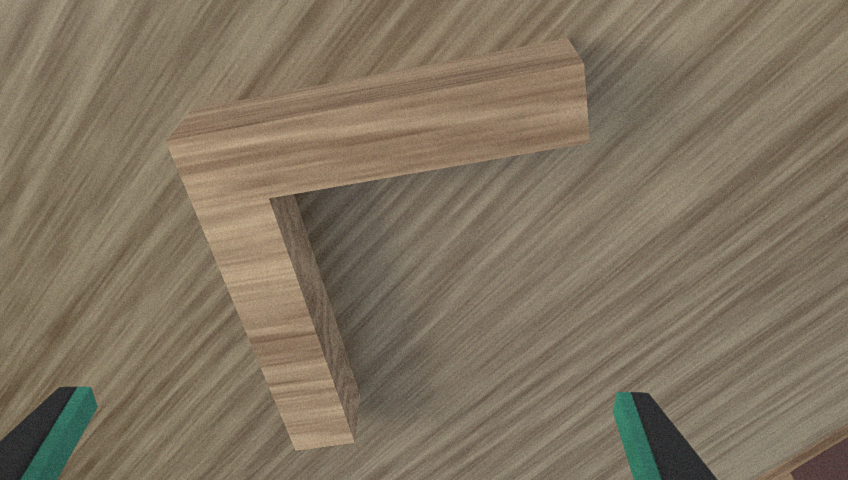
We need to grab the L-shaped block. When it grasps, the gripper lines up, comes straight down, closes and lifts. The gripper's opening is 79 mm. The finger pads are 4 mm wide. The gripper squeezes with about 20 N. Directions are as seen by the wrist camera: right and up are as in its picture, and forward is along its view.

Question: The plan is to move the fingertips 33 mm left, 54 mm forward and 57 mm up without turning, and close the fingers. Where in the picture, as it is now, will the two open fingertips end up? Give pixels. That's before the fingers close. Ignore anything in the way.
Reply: (66, 94) and (408, 98)

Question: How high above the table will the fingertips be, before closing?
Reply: 10 mm

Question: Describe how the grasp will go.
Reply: A finger hits the L-shaped block on the way in.
